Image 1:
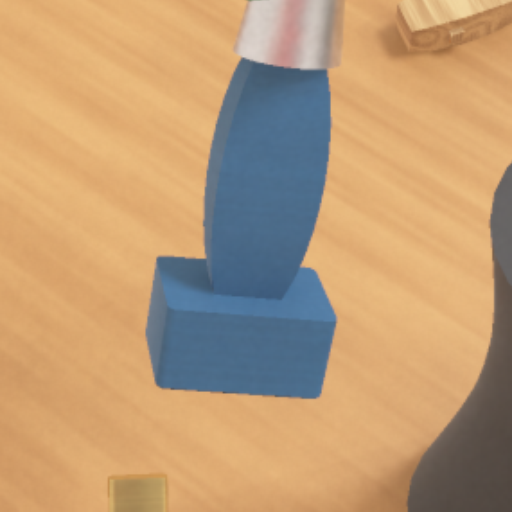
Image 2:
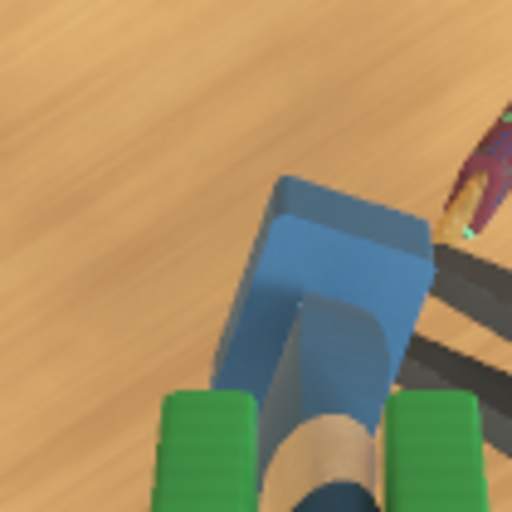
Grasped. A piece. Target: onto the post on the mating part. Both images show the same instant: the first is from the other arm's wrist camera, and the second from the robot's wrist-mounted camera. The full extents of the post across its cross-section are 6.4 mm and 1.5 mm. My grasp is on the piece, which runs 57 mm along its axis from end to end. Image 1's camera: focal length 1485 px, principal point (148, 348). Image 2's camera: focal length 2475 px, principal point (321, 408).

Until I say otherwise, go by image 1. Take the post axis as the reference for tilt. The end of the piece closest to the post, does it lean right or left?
It leans left.

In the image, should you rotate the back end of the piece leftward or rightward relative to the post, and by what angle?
Leftward, 9°

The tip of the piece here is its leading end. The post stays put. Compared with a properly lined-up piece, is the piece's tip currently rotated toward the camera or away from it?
The tip is rotated 15° away from the camera.

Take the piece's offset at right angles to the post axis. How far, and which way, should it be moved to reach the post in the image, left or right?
10 mm left

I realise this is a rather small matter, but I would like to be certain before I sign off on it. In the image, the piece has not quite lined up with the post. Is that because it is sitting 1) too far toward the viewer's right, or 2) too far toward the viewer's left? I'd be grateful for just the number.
1

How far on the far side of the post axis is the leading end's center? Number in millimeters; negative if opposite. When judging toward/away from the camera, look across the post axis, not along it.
4

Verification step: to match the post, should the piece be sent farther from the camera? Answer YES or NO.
NO
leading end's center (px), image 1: (230, 365)
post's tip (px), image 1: (137, 476)
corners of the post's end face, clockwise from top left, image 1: (107, 475), (166, 473), (167, 477), (108, 479)
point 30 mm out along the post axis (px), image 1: (133, 195)
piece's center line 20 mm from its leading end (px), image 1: (261, 193)
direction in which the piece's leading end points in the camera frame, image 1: [-0.13, 0.87, 0.47]
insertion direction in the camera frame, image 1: [0.01, 0.98, 0.22]
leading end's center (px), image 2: (320, 295)
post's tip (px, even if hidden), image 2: (350, 364)
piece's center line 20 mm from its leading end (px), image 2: (320, 397)
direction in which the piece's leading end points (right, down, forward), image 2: [0.00, -0.41, 0.91]
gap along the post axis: 11 mm
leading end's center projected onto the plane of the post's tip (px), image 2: (360, 246)
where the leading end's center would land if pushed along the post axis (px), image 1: (230, 464)

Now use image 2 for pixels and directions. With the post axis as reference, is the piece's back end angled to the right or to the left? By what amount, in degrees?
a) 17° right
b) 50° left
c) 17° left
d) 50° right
a

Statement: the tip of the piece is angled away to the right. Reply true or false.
false
